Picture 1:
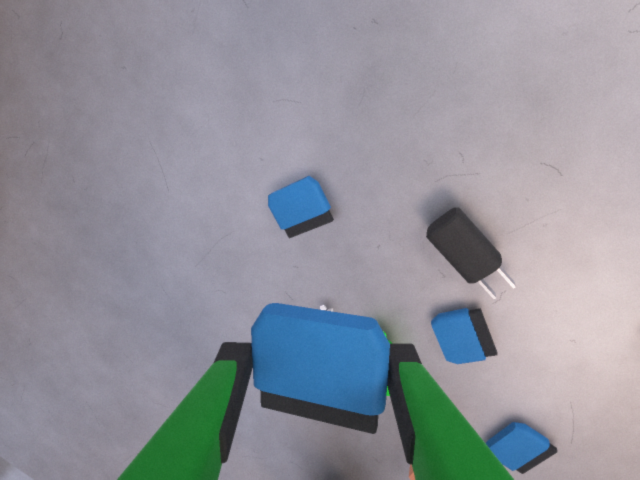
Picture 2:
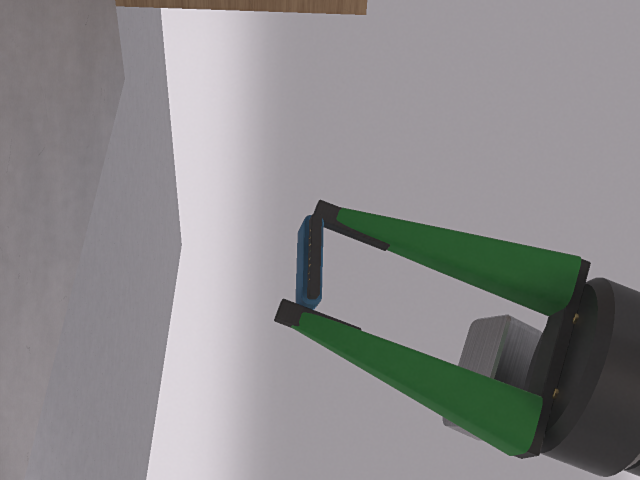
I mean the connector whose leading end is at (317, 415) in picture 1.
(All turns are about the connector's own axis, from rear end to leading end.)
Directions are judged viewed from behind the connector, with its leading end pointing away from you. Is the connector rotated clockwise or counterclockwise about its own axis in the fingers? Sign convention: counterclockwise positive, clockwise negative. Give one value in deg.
-18

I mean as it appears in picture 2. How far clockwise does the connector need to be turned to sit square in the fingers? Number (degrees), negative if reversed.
18

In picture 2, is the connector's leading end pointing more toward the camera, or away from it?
toward

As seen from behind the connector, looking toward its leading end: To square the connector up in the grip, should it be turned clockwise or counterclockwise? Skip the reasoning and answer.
counterclockwise

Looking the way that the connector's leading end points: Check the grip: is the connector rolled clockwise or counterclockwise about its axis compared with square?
clockwise
